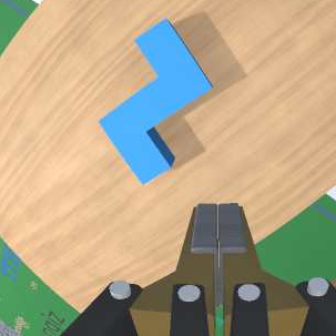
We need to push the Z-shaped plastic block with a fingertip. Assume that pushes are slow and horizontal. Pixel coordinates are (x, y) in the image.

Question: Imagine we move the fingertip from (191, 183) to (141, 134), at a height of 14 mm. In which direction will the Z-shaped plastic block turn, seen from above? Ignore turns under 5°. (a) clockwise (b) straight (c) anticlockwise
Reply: a
